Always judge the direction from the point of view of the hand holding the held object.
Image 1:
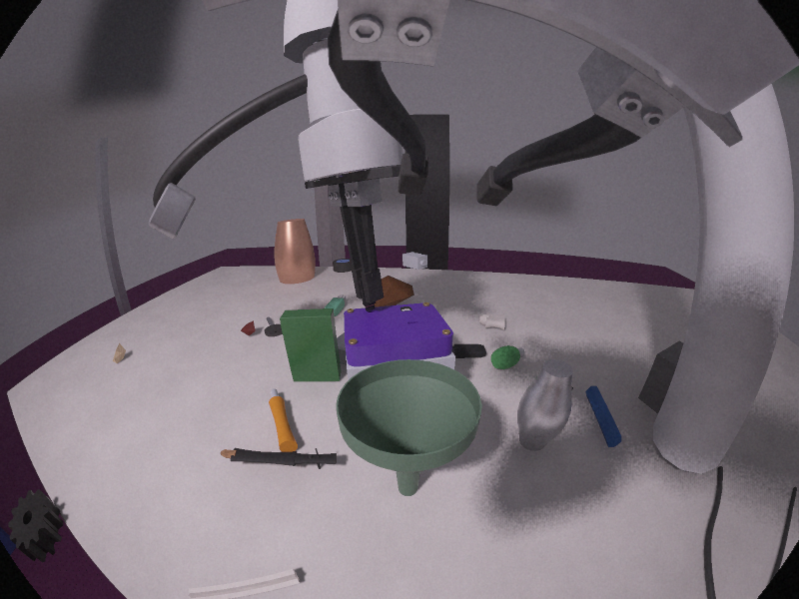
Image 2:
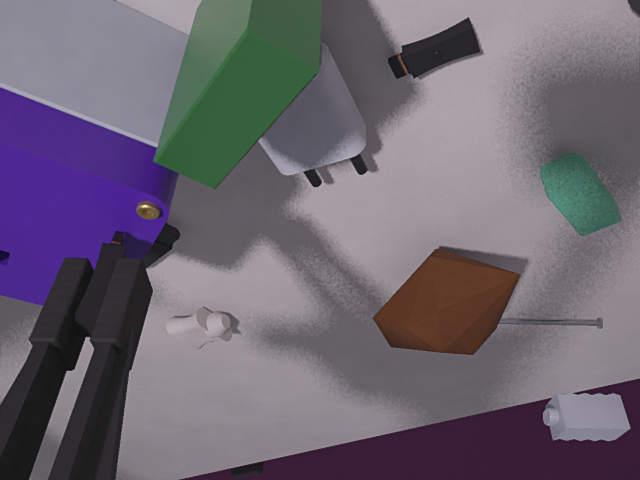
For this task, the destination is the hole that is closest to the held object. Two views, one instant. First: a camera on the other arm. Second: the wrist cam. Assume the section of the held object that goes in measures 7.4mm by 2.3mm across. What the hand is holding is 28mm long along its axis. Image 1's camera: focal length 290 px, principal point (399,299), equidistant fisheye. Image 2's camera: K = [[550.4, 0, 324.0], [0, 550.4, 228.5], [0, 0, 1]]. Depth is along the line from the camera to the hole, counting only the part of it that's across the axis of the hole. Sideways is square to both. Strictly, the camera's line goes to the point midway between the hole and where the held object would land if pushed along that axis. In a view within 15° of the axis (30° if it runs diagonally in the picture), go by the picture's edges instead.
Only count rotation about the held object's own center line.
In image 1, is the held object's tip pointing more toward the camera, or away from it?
away
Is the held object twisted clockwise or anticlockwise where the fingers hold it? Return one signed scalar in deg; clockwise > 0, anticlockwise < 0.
16
